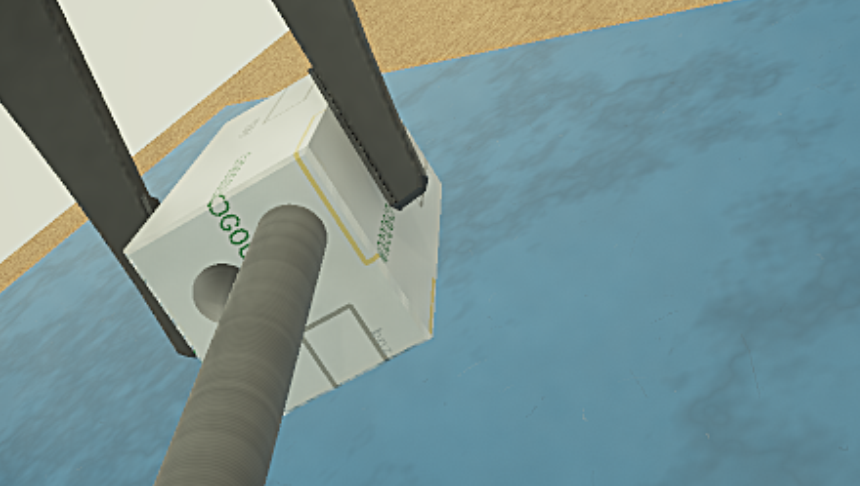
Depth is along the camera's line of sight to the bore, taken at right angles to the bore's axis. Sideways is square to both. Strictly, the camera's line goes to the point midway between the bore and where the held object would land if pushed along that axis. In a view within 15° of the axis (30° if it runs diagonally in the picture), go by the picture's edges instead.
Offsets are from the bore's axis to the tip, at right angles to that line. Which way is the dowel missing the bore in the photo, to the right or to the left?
It's missing it to the right.
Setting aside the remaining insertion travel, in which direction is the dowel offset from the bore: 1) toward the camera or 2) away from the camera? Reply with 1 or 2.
1
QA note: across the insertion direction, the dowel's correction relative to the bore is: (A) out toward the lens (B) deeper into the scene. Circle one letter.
B
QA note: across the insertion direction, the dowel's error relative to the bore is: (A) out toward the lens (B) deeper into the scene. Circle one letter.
A
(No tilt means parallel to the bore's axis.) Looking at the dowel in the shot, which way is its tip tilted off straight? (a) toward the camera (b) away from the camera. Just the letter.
a
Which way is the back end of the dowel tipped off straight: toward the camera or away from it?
The back end is tipped away from the camera.
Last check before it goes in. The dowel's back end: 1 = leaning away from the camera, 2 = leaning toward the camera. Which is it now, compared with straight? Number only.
1
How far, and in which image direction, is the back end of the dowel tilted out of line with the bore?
3° to the right
